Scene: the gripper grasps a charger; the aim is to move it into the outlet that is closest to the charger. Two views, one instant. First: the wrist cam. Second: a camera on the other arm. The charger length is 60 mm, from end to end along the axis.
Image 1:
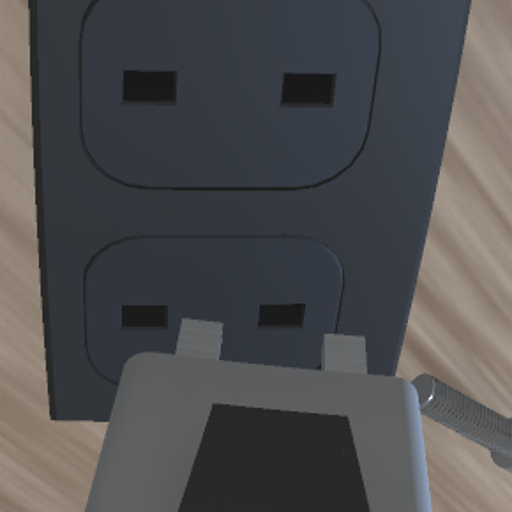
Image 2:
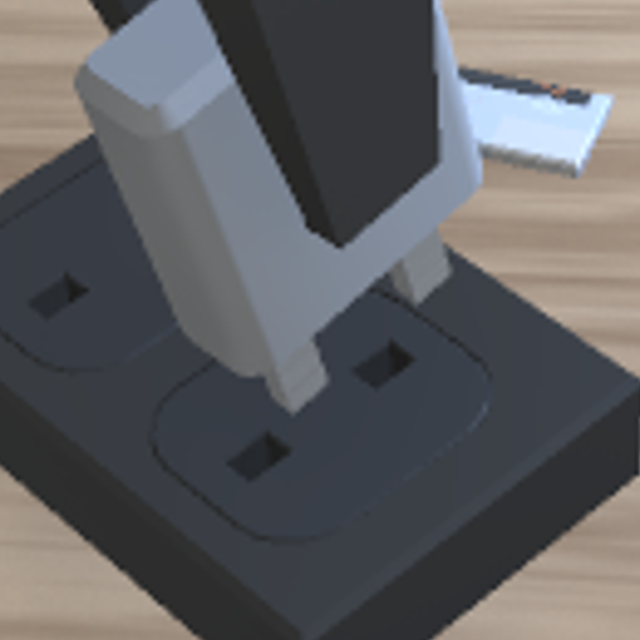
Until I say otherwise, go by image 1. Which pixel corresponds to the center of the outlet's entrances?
(212, 317)
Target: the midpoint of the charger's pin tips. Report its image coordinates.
(272, 336)
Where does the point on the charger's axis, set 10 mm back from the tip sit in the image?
(269, 377)
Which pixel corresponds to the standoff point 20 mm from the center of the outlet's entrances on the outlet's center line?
(223, 407)
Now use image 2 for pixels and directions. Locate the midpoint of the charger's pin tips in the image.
(363, 338)
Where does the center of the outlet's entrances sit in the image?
(320, 409)
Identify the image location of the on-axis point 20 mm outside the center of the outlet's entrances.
(309, 297)
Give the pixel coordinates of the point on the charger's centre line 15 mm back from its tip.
(336, 260)
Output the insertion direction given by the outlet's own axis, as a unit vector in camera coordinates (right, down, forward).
[0.07, 0.58, 0.81]
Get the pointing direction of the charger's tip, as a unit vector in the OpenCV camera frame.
[0.24, 0.51, 0.82]
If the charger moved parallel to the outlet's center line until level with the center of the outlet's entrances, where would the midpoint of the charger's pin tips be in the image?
(365, 369)
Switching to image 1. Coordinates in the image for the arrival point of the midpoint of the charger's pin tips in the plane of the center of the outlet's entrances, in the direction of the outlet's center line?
(268, 312)
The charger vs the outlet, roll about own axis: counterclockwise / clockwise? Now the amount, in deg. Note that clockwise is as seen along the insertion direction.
Clockwise, 1 degree
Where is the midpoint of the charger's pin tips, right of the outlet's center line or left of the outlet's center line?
Right
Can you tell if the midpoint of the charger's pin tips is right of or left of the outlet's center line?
Right
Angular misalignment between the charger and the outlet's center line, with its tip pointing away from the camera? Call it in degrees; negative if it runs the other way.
6
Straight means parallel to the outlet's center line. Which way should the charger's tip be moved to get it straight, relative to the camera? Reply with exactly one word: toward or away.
toward
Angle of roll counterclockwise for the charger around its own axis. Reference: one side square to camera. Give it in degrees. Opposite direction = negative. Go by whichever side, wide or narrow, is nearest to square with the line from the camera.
-3
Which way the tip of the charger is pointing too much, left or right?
It points too much to the right.
